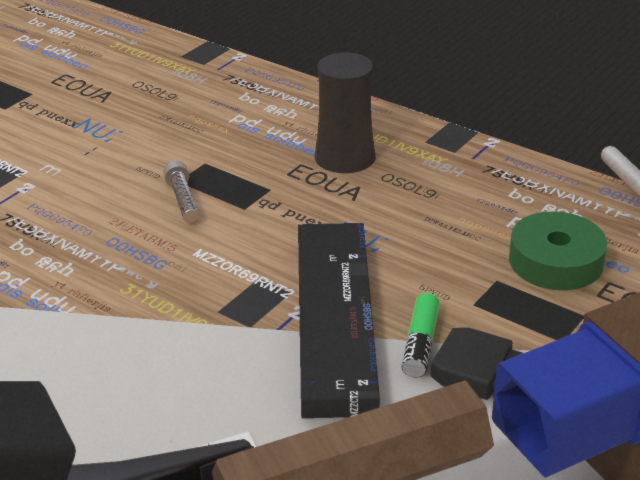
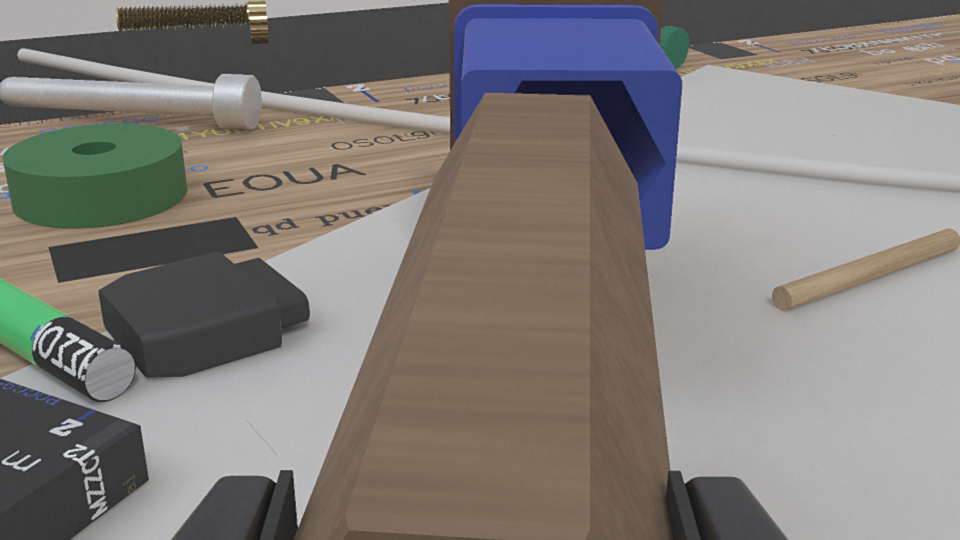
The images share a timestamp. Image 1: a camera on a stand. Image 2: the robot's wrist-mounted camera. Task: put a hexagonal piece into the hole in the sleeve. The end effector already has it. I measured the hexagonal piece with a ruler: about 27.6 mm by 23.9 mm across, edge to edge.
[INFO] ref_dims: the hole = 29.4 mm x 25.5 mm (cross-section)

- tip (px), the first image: (474, 418)
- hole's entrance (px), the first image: (521, 420)
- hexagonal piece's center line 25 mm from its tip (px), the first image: (408, 440)
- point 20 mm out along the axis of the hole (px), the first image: (473, 440)
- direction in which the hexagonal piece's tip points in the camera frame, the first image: [0.92, -0.25, 0.30]
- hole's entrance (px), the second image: (568, 163)
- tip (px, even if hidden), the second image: (535, 178)
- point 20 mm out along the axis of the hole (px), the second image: (580, 211)
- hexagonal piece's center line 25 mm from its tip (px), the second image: (525, 252)
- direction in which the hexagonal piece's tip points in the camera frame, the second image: [0.09, -0.42, 0.90]
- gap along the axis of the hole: 15.6 mm
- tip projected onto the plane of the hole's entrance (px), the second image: (530, 142)
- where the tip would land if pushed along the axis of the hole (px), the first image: (512, 402)
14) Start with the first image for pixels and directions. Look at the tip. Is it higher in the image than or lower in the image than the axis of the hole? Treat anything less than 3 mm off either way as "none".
higher
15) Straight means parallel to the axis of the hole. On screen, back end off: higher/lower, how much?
Higher, 3.9°
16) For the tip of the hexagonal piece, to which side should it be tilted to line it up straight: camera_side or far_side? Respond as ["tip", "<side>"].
["tip", "far_side"]
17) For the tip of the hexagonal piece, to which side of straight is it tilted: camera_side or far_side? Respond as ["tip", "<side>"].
["tip", "camera_side"]
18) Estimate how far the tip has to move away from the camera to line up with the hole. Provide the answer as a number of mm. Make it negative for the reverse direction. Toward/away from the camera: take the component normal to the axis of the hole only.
-1.1
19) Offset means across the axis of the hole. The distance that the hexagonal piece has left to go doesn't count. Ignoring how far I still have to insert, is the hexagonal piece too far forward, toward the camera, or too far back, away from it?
It's too far back.
